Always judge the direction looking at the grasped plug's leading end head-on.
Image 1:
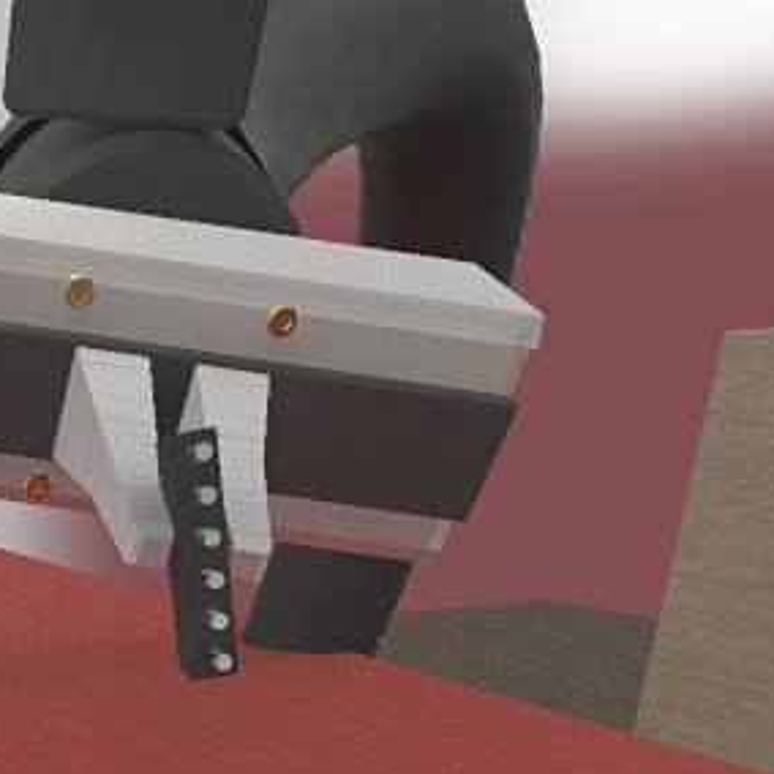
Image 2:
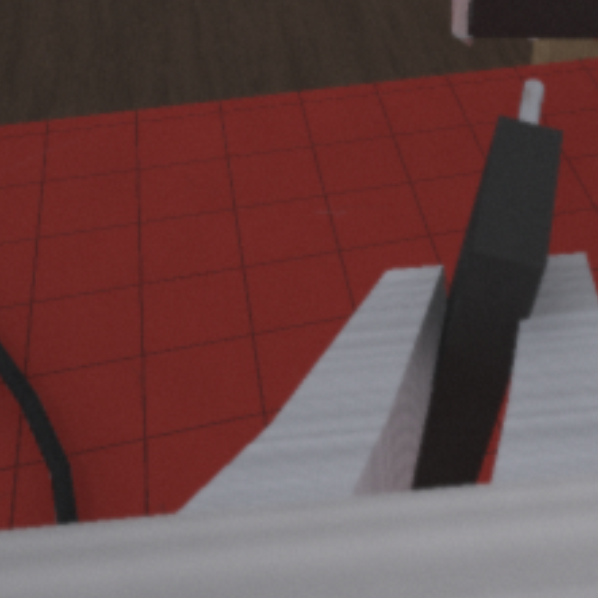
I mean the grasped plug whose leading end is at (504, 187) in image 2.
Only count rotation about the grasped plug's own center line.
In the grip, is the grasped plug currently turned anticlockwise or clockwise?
anticlockwise
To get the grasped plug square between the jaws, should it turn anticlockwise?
no
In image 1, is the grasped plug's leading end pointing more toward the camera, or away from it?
toward
